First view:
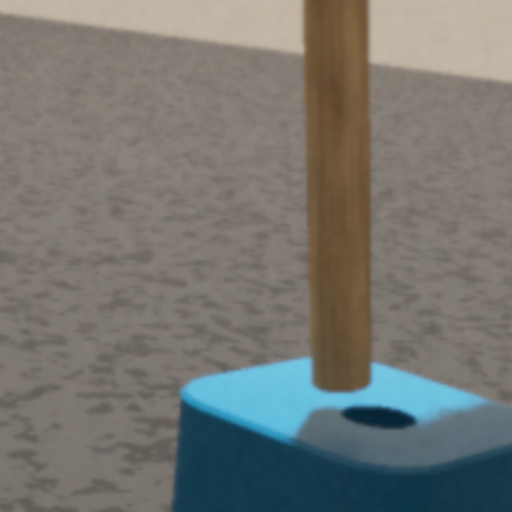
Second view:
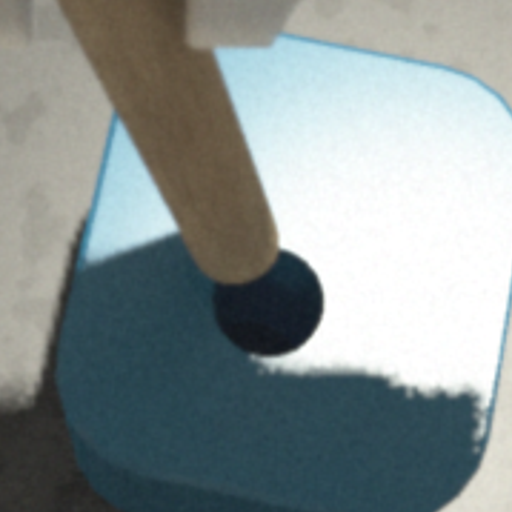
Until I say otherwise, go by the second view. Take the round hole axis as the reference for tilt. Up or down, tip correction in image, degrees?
Up 2°
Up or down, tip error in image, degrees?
Down 2°
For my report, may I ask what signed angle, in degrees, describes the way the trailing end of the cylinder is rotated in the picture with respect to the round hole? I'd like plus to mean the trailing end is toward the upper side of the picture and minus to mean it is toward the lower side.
+2°
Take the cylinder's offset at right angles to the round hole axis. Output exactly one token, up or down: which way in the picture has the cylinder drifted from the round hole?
up
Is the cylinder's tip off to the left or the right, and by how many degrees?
The right, 10°
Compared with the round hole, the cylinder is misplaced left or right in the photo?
Left
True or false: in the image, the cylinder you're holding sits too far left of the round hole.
True
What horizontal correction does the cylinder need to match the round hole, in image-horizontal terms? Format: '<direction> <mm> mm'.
right 3.5 mm
